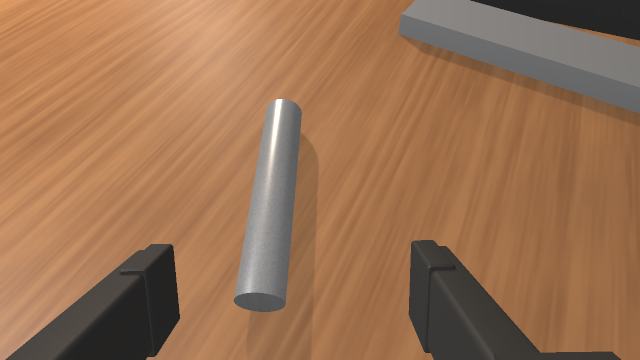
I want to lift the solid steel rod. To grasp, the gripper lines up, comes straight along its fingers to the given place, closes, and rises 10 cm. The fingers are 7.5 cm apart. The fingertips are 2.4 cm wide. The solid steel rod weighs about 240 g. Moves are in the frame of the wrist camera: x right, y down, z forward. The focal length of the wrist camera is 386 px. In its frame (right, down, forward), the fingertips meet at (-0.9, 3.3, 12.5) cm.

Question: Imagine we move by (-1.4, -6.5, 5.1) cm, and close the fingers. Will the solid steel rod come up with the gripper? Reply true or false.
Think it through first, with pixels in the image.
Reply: Open fingertips: (188, 109) and (352, 107)
Their height above the table: 3.3 cm
Way in: clear.
Between the pads: nothing. They close 0.6 cm to the side of it.
Answer: false

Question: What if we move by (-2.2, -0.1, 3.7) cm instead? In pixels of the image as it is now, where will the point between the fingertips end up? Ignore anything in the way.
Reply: (246, 254)

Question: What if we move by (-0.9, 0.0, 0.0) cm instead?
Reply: (266, 280)

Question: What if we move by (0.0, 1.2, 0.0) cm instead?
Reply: (293, 317)

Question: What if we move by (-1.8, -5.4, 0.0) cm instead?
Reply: (237, 112)
